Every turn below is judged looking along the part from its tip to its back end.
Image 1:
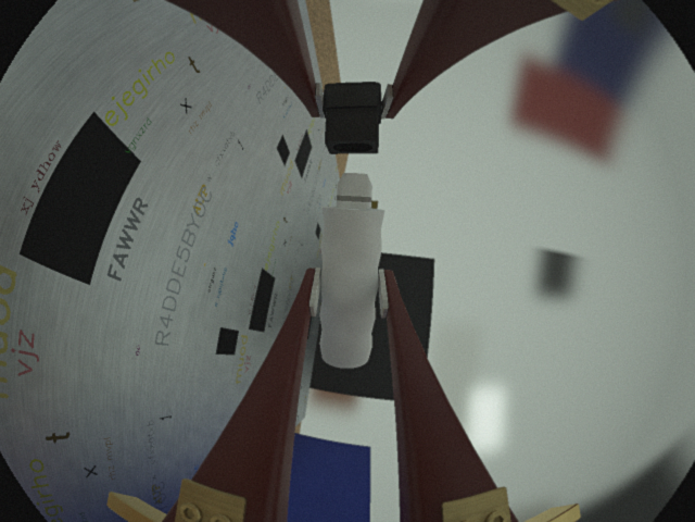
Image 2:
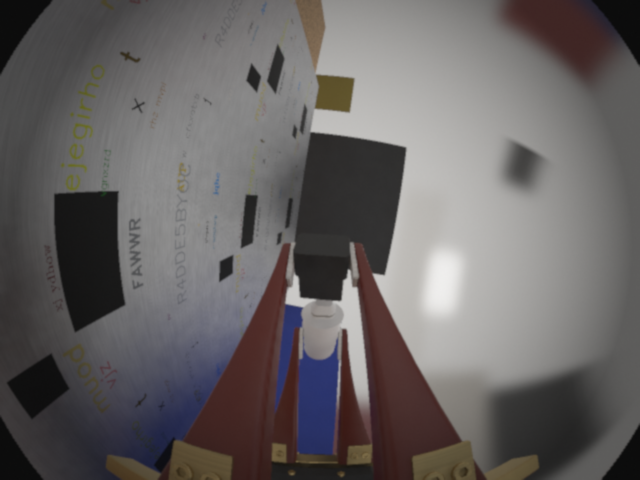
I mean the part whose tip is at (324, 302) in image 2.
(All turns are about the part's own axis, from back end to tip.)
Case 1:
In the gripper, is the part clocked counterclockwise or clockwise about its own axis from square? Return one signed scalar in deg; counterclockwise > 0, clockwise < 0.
-0.1

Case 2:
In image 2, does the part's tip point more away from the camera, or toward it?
Toward
